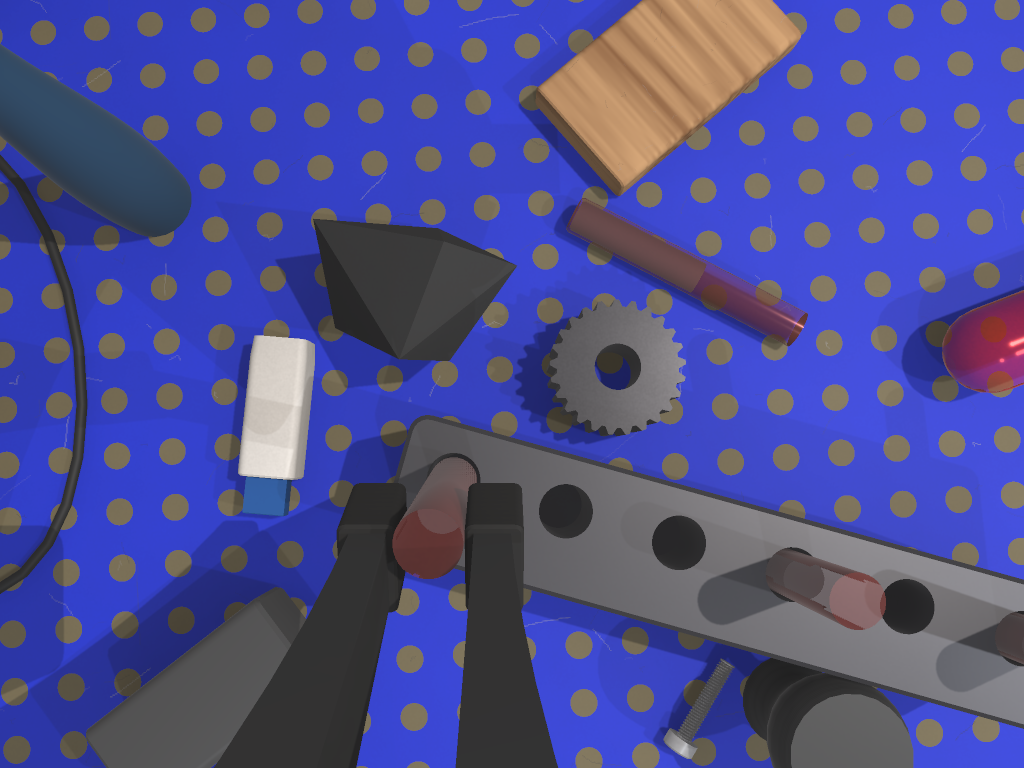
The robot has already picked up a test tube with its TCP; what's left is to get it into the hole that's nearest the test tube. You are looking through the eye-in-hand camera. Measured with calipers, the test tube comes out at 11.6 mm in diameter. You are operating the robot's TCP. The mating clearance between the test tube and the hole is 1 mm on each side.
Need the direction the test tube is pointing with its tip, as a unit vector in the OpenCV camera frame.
[0.00, -0.03, 1.00]

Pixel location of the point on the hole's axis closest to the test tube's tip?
(452, 480)

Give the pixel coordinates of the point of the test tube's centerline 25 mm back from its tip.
(447, 495)

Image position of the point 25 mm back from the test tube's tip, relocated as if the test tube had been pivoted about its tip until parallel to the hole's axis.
(447, 483)

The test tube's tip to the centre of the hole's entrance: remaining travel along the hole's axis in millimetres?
Hard to tell when looking along the axis: roughly 0 to 9 mm. A side view would settle it.

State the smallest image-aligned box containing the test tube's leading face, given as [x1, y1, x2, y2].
[432, 459, 474, 501]

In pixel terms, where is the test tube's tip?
(453, 480)

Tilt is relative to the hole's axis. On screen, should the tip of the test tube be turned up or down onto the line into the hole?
down

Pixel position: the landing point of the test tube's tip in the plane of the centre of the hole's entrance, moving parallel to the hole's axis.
(454, 479)

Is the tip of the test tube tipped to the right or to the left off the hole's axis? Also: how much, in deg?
0.1 deg left

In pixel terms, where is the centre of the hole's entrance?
(453, 479)
